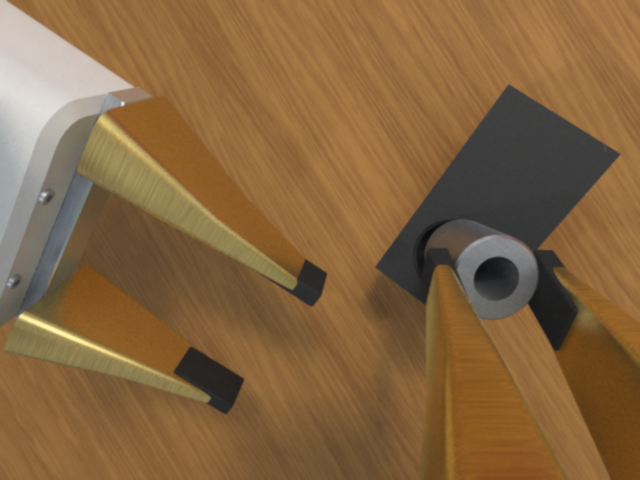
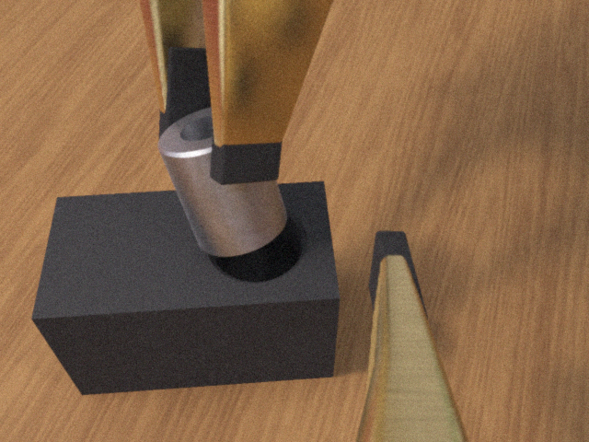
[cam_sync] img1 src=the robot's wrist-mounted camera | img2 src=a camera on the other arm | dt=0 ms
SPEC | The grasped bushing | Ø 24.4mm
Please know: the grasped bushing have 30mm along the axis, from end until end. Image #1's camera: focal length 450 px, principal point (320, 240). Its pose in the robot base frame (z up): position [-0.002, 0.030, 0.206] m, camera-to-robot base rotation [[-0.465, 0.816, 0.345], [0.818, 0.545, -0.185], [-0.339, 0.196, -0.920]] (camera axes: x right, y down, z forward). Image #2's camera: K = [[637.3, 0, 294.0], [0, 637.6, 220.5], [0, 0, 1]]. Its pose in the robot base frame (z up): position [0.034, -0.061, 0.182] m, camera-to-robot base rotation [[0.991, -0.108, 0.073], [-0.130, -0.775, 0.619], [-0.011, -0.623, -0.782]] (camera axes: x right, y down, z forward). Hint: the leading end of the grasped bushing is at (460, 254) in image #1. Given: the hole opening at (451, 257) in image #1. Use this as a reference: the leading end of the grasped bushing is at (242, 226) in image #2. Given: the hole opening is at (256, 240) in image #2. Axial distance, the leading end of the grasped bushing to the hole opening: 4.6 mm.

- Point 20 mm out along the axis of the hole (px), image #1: (446, 272)
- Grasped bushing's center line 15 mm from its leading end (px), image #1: (476, 265)
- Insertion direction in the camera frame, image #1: [0.34, -0.20, 0.92]
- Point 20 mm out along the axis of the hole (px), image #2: (252, 191)
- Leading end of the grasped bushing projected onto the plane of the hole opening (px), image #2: (243, 237)
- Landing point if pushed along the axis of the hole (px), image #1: (460, 251)

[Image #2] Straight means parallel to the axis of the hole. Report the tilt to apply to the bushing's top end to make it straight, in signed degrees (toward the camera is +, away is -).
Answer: +19°

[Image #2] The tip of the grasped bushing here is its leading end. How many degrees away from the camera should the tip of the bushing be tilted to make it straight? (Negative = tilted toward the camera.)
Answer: 19°

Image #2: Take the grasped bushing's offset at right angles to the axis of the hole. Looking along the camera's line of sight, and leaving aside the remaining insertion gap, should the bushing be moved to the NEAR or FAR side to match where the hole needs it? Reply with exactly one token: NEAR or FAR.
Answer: NEAR

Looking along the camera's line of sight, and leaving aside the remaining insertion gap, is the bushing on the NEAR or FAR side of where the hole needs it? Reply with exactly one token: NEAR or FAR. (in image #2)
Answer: FAR
